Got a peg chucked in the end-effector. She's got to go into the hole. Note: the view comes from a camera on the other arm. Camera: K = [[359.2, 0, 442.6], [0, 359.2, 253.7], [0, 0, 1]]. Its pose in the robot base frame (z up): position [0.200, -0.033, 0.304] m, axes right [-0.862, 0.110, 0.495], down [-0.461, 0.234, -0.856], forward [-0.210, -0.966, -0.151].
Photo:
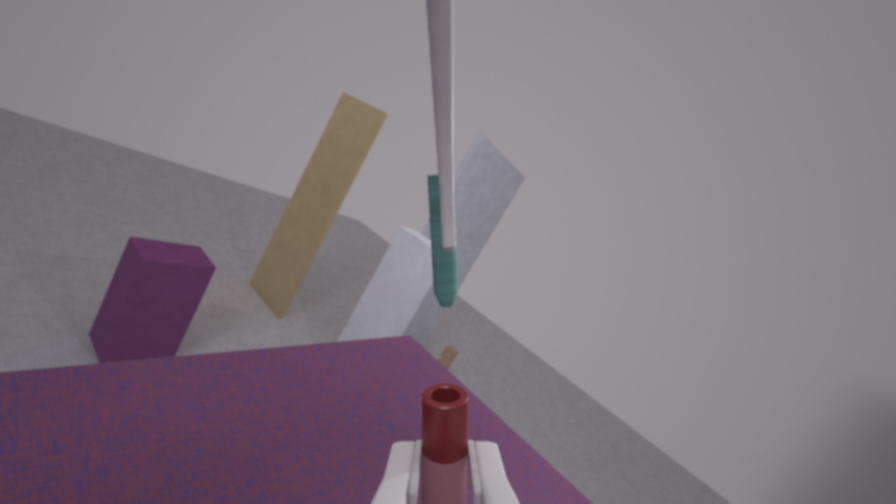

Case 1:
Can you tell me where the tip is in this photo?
(446, 305)

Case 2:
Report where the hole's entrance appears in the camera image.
(445, 394)

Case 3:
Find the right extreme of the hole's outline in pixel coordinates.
(459, 394)

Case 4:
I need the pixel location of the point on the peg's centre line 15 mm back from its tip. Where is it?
(444, 263)

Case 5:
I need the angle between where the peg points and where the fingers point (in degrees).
0°

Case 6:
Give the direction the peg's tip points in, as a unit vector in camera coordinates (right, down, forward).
[0.05, 0.97, 0.24]

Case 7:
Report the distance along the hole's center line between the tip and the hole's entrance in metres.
0.0228 m

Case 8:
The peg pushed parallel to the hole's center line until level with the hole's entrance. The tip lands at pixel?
(445, 366)

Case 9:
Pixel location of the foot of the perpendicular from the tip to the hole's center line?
(446, 322)

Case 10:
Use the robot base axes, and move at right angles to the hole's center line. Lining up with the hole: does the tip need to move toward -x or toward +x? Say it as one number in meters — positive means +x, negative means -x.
0.0028

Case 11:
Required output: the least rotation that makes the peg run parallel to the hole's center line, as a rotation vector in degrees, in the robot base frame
[4, -4, -3]

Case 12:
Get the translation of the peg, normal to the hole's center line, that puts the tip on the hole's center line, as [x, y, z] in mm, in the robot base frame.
[2.8, 18.3, 0.3]

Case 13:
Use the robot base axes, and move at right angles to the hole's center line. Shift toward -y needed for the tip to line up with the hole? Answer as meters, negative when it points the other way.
-0.0183

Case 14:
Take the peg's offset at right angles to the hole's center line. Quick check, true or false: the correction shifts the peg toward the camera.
True

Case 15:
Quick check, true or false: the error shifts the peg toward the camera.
False

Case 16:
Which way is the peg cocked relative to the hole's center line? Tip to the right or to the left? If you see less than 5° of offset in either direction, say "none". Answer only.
none

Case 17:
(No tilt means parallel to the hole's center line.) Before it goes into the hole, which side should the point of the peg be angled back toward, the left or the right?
It should be angled back toward the left.
